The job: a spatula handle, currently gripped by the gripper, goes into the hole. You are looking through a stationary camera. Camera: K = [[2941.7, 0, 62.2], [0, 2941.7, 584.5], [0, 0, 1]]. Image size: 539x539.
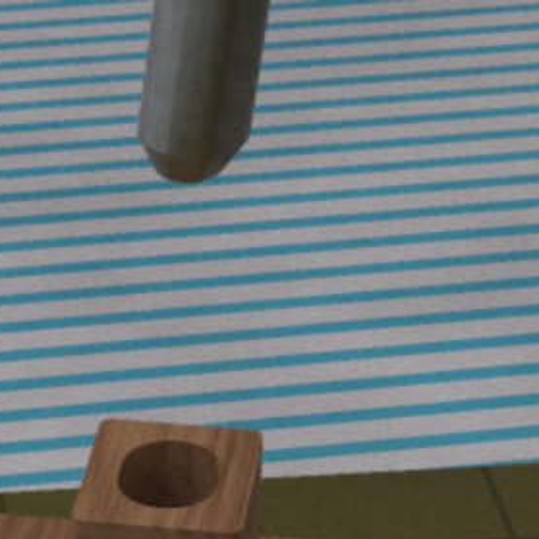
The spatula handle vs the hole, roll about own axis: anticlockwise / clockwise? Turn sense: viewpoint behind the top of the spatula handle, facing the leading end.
Clockwise
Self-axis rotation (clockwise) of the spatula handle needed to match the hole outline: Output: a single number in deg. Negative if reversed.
-32
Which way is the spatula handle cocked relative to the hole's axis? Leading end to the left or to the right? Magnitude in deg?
6 degrees left
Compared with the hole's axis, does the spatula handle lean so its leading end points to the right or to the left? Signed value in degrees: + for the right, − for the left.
-6
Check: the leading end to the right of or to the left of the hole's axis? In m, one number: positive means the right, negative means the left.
0.0014
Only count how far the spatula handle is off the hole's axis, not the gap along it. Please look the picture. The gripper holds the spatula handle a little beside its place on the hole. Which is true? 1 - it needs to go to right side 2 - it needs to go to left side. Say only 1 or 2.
2
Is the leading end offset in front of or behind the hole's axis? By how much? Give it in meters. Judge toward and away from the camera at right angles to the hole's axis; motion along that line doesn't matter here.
0.0110 m behind
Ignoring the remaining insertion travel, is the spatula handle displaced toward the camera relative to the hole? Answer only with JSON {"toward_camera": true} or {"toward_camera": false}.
{"toward_camera": false}
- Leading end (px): (188, 168)
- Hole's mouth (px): (169, 473)
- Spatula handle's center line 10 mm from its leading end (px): (201, 79)
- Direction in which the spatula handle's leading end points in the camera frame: [-0.11, 0.82, 0.56]
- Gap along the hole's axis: 0.0304 m
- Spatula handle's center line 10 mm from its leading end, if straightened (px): (190, 78)
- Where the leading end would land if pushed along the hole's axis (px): (183, 421)
